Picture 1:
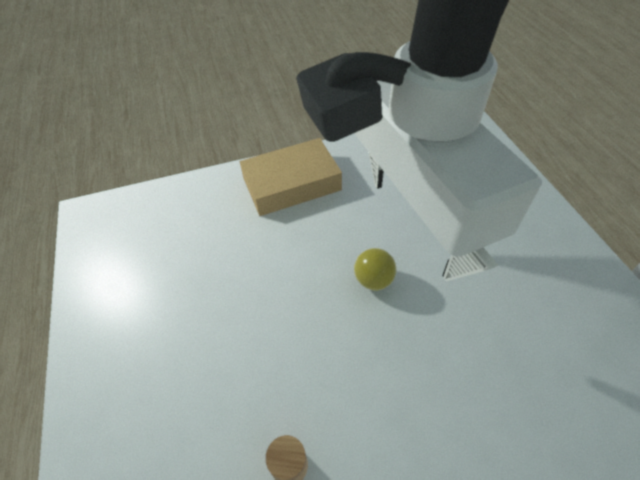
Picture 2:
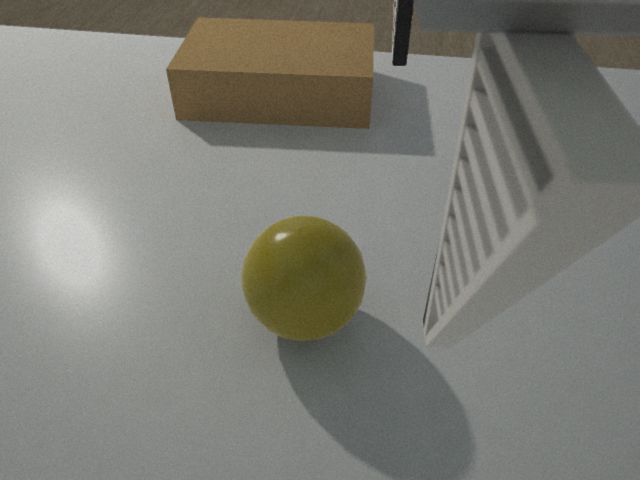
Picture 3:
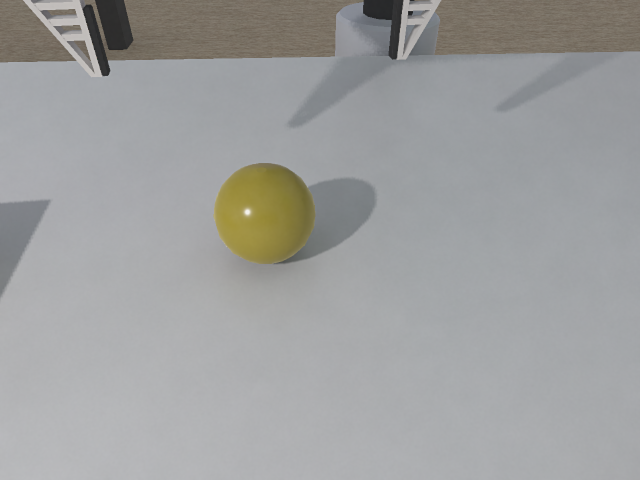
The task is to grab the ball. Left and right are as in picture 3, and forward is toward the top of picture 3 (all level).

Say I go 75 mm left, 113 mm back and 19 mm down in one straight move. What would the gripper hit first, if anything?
Nothing
